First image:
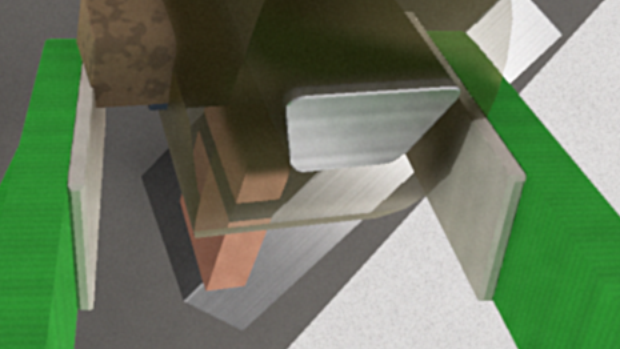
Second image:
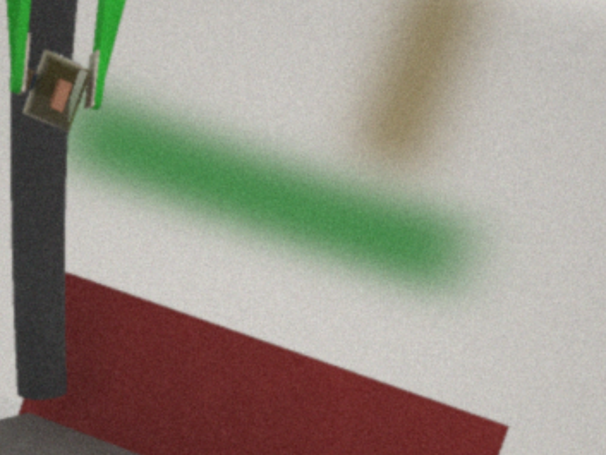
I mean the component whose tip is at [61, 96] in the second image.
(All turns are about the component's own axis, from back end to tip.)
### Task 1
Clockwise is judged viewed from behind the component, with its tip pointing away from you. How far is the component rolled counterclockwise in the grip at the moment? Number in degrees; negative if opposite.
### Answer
11.1
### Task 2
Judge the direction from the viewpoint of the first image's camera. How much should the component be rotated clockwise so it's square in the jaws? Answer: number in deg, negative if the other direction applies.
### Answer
11.1
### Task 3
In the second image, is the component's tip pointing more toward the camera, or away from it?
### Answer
toward
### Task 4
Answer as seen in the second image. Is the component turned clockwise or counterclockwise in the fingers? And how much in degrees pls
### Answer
clockwise, 11.1 degrees
